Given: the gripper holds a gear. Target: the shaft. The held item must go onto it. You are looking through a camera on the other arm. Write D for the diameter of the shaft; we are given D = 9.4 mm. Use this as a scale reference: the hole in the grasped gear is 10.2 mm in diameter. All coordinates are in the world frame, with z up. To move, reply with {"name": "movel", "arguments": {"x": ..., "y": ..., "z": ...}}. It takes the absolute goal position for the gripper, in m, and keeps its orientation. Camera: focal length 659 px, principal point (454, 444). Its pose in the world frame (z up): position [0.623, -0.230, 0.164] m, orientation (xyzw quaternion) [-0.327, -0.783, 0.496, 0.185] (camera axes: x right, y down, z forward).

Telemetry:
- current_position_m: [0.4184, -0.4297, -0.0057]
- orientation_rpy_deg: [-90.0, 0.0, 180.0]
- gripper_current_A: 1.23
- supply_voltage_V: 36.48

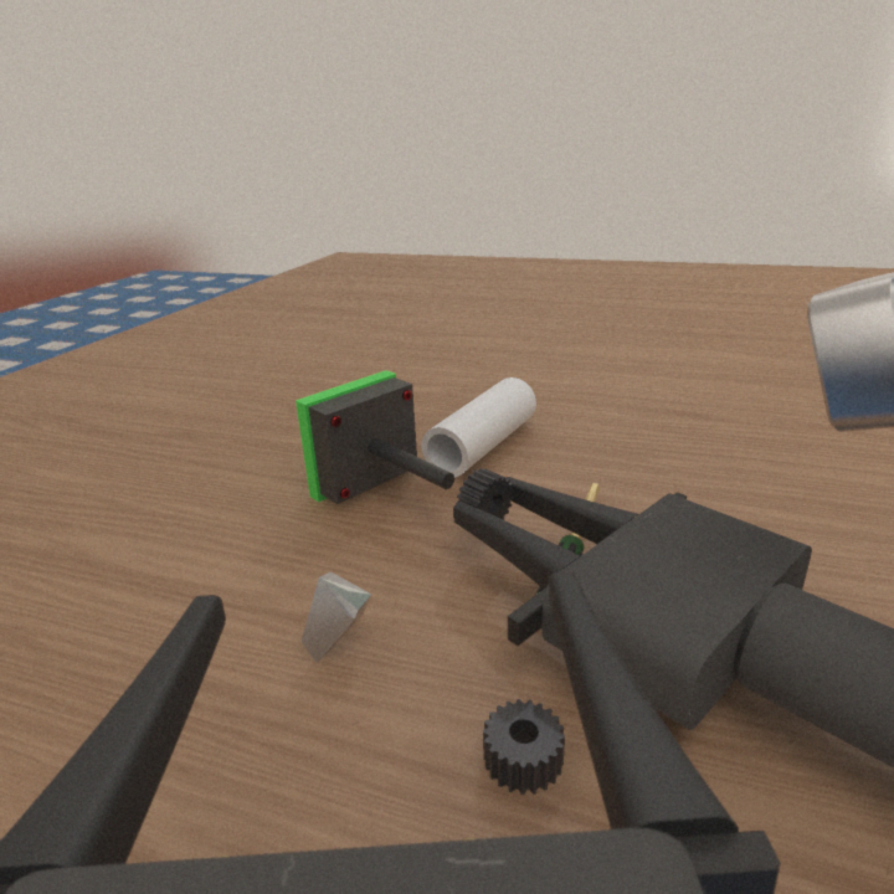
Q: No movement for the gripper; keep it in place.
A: {"name": "movel", "arguments": {"x": 0.4184, "y": -0.4297, "z": -0.0057}}
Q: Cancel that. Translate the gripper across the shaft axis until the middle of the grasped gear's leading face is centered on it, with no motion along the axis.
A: {"name": "movel", "arguments": {"x": 0.4184, "y": -0.4297, "z": -0.0057}}
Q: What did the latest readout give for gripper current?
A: 1.23 A
